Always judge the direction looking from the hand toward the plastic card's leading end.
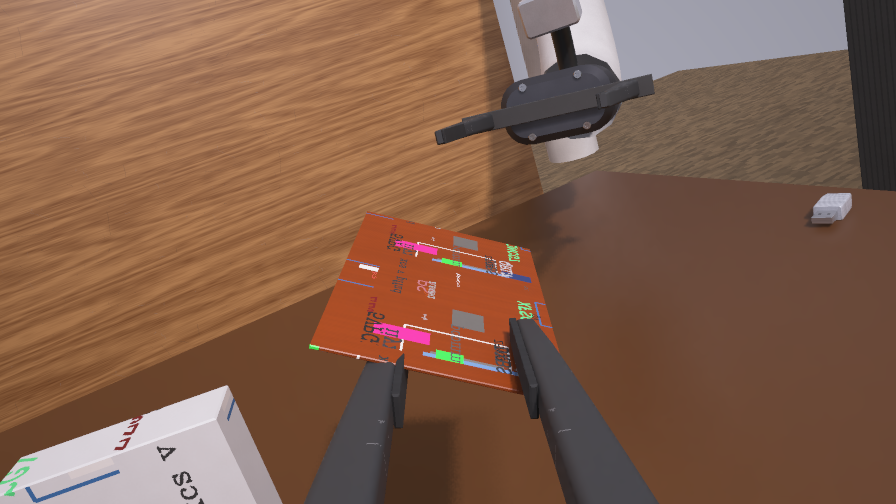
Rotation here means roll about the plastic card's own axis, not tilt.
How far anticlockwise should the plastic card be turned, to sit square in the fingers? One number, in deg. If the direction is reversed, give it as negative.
+17
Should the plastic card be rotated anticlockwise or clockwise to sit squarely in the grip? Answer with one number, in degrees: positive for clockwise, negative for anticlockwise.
-17
